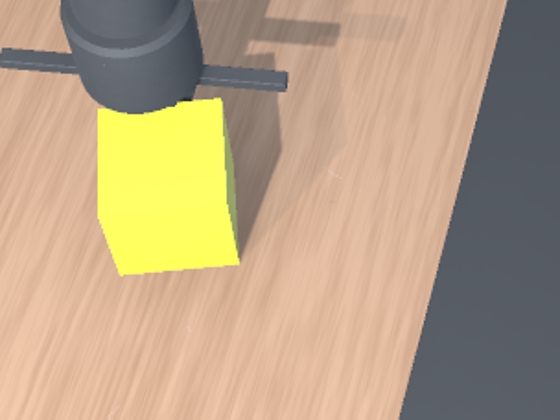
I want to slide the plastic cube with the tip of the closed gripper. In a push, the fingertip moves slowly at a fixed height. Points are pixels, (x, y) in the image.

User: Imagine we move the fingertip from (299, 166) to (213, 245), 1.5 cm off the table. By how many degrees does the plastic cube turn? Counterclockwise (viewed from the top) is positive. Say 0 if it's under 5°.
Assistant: -25
